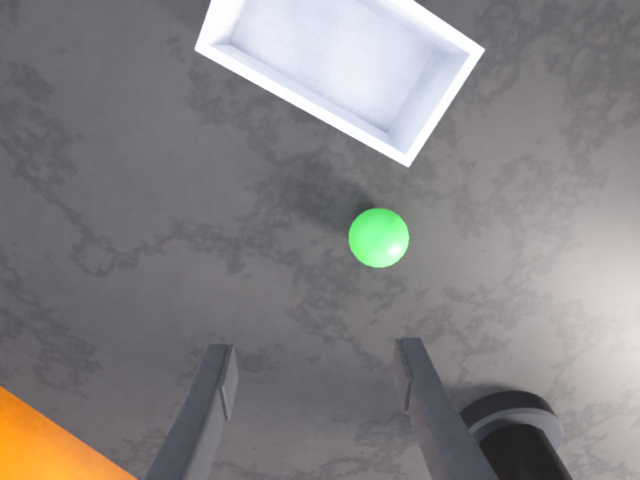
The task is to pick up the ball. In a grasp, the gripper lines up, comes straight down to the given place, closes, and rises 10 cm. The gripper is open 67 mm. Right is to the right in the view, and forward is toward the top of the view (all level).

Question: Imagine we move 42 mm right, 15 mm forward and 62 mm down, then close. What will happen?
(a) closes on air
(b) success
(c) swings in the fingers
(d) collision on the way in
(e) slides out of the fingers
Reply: a

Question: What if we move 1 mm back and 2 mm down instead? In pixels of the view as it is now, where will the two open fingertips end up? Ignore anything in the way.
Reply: (236, 359) and (391, 353)

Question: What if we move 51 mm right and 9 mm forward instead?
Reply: (356, 341) and (515, 336)

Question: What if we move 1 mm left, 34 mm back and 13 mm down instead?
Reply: (246, 392) and (380, 387)

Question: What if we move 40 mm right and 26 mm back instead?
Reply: (329, 400) and (474, 394)

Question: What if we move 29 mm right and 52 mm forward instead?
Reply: (303, 253) and (485, 248)

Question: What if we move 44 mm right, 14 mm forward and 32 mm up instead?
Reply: (348, 396) and (544, 389)

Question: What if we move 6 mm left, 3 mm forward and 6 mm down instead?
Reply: (223, 346) and (376, 341)

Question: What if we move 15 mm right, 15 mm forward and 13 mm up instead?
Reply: (265, 356) and (441, 350)
